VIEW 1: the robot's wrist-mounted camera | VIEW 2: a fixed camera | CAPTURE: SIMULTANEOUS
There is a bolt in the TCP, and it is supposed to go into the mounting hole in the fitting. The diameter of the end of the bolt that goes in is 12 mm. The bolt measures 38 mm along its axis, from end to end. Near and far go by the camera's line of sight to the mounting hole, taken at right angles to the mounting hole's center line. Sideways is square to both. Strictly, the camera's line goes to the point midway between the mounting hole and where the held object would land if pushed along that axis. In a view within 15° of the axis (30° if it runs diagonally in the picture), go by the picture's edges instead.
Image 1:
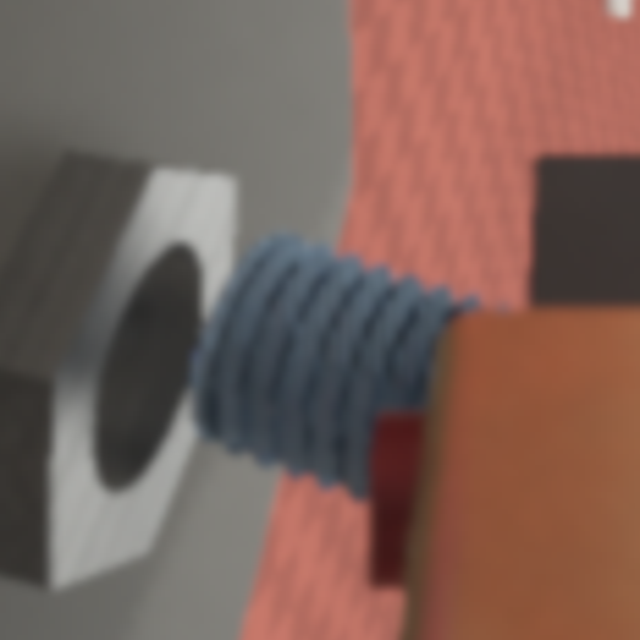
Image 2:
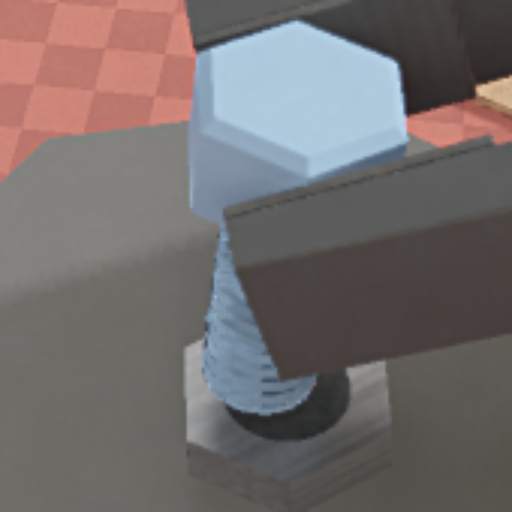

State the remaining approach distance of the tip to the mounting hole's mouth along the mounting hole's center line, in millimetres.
4 mm
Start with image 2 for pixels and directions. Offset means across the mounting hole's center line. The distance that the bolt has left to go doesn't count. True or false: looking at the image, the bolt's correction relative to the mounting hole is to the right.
True
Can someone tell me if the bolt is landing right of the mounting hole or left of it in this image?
It's landing left of it.
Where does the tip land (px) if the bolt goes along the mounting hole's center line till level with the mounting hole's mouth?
(258, 398)
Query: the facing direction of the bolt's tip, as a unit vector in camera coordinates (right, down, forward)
[-0.12, 0.75, 0.65]
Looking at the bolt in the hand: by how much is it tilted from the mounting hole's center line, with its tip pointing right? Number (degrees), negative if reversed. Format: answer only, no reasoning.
-6
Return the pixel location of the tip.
(258, 372)
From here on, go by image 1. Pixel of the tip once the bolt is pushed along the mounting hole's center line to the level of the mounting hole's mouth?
(176, 319)
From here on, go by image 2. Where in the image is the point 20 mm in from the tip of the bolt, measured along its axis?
(280, 230)
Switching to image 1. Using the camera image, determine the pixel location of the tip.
(242, 333)
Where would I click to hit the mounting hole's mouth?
(152, 364)
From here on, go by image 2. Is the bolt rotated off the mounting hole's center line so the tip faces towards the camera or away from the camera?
Towards
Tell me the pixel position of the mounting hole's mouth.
(286, 389)
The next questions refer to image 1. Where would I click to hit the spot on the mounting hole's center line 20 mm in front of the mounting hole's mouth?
(492, 439)
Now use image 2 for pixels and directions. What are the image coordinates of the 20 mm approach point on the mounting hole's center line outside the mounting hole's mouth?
(287, 259)
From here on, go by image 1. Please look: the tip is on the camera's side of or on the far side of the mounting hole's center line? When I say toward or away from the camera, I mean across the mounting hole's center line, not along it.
Far side
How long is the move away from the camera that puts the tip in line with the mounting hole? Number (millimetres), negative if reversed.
-2
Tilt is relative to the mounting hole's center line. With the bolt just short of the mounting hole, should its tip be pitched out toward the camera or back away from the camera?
Out toward the camera
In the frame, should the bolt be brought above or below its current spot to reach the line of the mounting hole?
Below
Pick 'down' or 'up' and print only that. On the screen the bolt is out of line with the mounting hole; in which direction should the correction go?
down
